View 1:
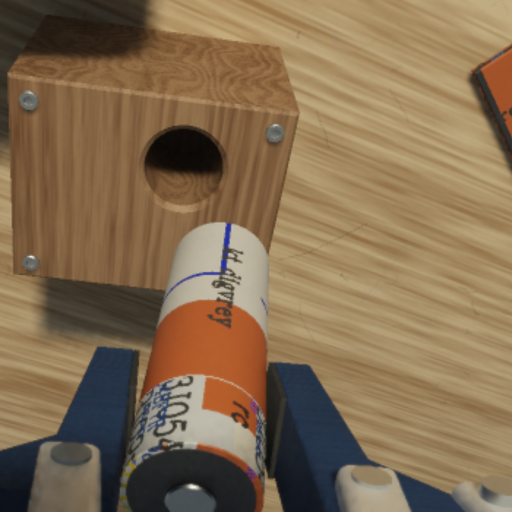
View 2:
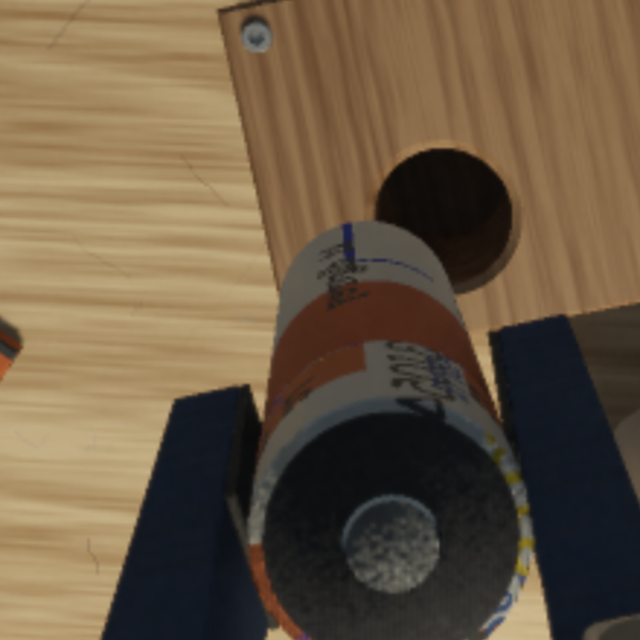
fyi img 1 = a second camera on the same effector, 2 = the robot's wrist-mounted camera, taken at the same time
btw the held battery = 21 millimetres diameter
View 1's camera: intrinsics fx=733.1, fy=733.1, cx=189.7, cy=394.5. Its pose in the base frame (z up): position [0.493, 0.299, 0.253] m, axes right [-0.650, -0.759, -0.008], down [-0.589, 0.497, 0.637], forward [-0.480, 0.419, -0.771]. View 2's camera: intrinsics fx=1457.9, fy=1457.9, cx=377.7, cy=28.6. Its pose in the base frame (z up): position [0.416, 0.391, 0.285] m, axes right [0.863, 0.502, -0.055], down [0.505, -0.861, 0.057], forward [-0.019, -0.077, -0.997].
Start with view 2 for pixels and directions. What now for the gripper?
Tilt the held battery's back end 5 degrees left, pivoting on its tip. Move the held battery 8.8 mm right and 1.7 mm up in the image. Then slide it straight in.
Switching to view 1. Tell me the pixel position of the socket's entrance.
(183, 170)
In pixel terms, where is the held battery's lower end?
(220, 266)
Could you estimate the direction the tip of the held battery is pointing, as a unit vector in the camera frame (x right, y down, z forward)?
[0.09, -0.61, 0.78]
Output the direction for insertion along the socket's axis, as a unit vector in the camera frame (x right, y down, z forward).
[0.01, -0.64, 0.77]
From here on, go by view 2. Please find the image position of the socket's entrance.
(443, 218)
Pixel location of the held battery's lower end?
(365, 306)
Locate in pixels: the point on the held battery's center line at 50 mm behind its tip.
(381, 446)
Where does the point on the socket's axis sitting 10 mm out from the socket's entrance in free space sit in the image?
(442, 231)
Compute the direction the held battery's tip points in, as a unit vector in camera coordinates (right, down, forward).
[-0.04, -0.05, 1.00]
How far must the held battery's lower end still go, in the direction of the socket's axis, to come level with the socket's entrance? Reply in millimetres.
48.8 mm
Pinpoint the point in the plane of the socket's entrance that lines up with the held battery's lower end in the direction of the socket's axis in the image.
(385, 228)
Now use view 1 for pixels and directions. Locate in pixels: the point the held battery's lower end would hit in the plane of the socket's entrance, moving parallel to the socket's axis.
(216, 175)
